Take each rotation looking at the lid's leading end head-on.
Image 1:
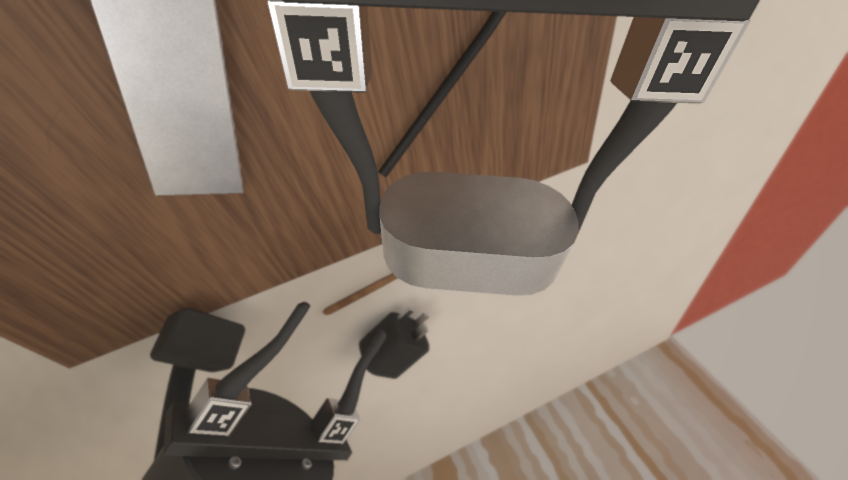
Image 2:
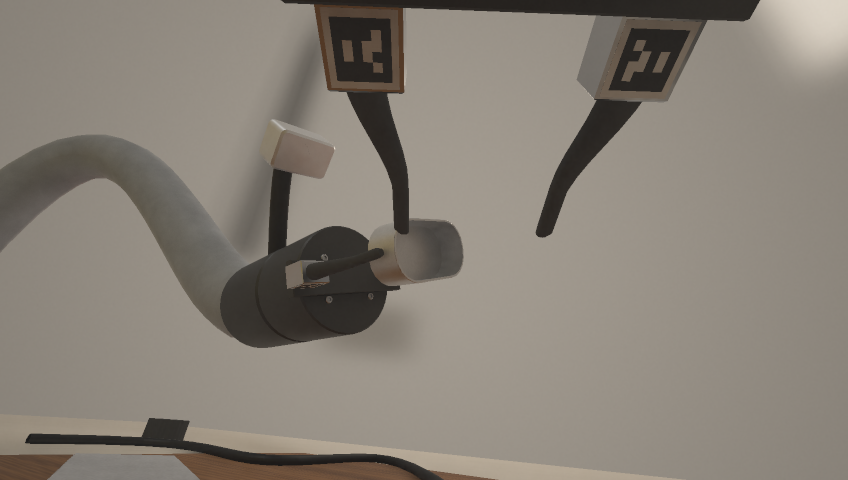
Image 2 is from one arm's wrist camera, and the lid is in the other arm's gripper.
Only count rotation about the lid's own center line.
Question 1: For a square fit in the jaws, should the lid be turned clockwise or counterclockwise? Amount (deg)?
4 degrees clockwise
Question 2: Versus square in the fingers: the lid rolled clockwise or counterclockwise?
Counterclockwise
